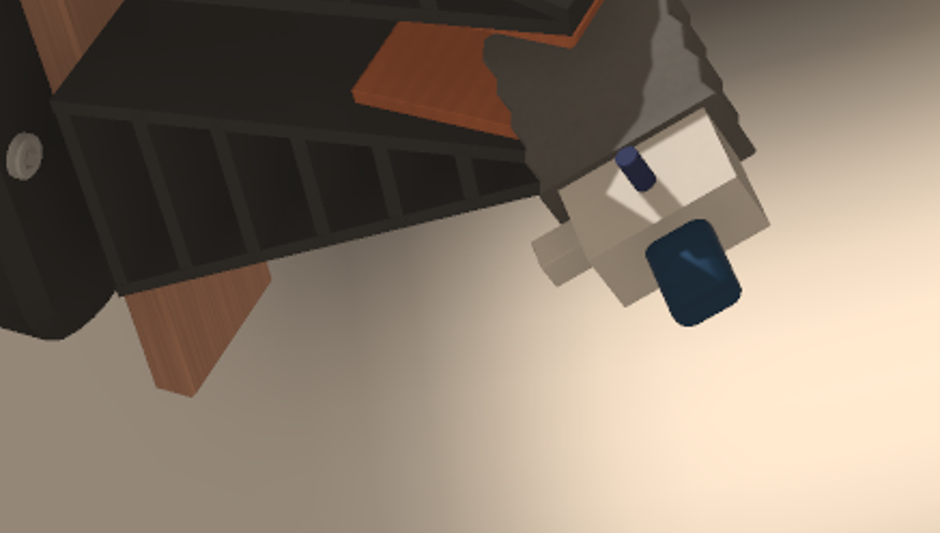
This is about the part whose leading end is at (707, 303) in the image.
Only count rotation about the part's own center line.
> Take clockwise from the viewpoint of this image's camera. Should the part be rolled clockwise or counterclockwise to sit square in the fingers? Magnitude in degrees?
Clockwise, 19 degrees

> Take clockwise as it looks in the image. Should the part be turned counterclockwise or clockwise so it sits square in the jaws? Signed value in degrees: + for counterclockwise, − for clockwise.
-19
